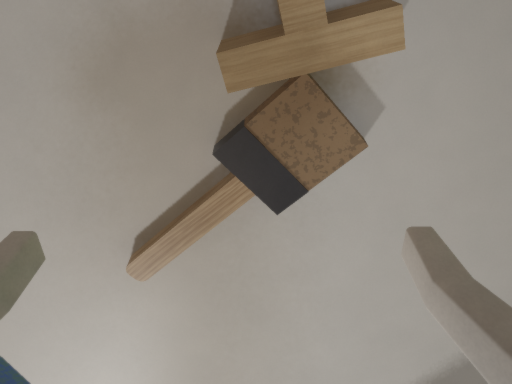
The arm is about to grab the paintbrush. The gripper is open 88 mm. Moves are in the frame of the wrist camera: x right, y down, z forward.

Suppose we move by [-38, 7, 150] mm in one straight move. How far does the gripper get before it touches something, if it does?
All the way
